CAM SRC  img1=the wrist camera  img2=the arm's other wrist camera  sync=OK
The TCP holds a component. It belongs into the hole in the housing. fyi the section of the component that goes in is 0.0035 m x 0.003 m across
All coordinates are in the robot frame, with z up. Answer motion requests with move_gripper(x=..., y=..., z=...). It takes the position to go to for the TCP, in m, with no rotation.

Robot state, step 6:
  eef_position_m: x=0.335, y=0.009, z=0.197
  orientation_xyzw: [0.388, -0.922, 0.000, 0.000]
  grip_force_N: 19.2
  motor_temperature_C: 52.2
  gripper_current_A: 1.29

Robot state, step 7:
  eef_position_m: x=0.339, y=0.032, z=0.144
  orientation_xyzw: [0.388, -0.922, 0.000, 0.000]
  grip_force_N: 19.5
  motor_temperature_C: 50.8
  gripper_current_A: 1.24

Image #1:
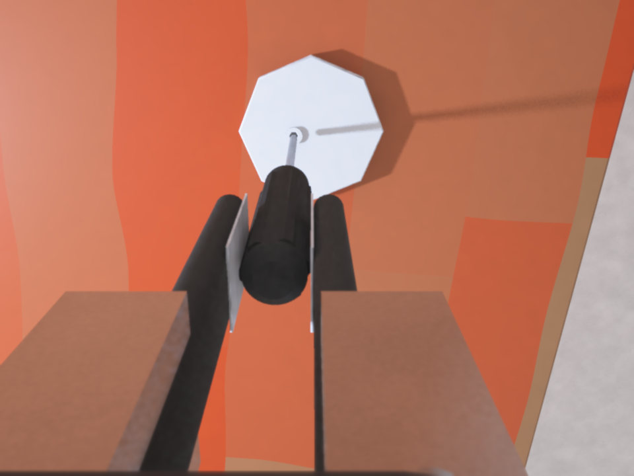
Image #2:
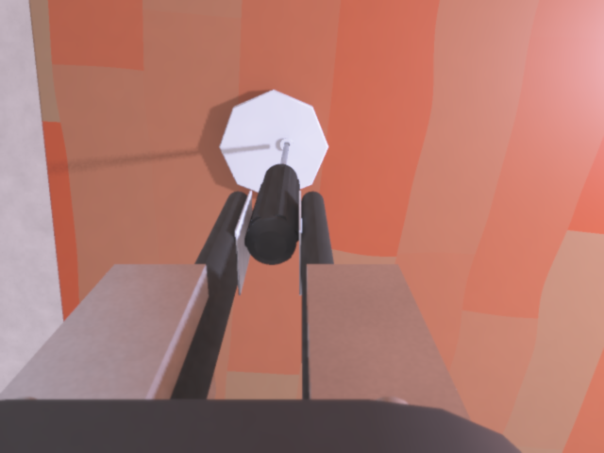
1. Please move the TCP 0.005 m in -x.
move_gripper(x=0.334, y=0.032, z=0.144)
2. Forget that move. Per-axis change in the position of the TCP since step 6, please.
x=0.004, y=0.023, z=-0.053
